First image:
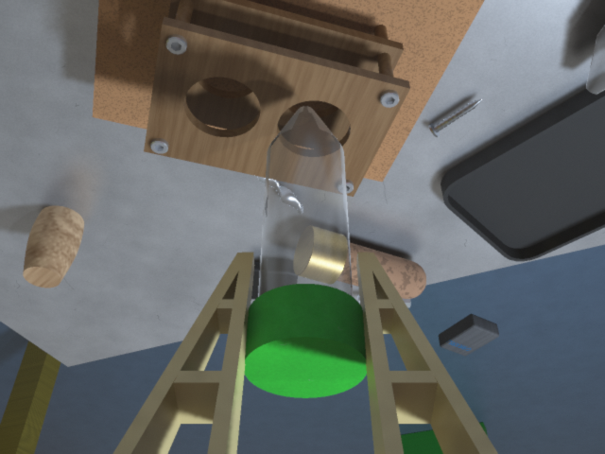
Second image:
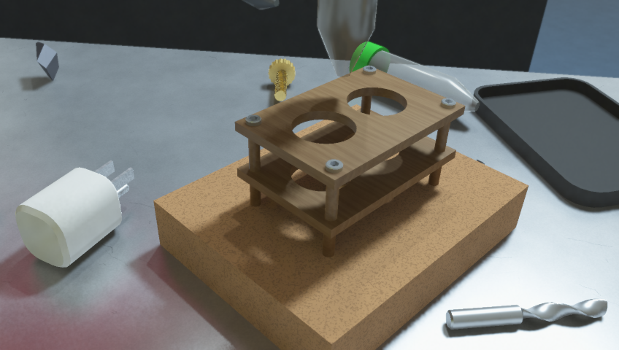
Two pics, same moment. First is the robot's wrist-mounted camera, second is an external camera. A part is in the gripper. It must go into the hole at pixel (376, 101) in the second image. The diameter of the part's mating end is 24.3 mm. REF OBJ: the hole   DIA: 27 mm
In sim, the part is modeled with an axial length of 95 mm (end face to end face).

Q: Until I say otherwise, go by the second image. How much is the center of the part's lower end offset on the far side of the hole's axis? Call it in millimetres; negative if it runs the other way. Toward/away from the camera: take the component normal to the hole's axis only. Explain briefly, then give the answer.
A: The second image: tip at (343, 74), hole at (376, 101)
The first image: tip at (305, 113), hole at (313, 130)
Let g be the gap along the axis, d the offset away from the second image's camera, and s the offset to the right in the second image
s ≈ -15.9 mm
In the second image it looks 10.3 mm out along the axis: 0.89 g + 0.46 d + 0.02 s = 10.3
In the first image it looks -2.7 mm across the axis (right is positive): 0.93 d + 0.36 s = -2.7
Solving: g = 10.2 mm, d = 3.3 mm
=> +3.3

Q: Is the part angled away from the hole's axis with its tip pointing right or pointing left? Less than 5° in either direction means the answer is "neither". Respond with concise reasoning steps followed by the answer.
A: Tip at (343, 74)
30 mm back along its center line: (347, 7)
If it were straight, that would be at (347, 7)
The difference has a component of 0.7 px left
At about 2.42 px/mm, that's 0.7 / 2.42 = 0.3 mm
Its tail end leans asin(0.3 / 30) = 1° that way, so its tip points right
=> neither
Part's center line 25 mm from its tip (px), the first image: (305, 164)
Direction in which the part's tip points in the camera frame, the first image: [0.00, -0.74, 0.67]
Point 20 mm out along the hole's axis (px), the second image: (381, 59)
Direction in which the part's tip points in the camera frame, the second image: [-0.02, 0.82, 0.57]
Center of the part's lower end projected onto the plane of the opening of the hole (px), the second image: (341, 94)
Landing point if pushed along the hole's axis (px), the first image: (305, 94)
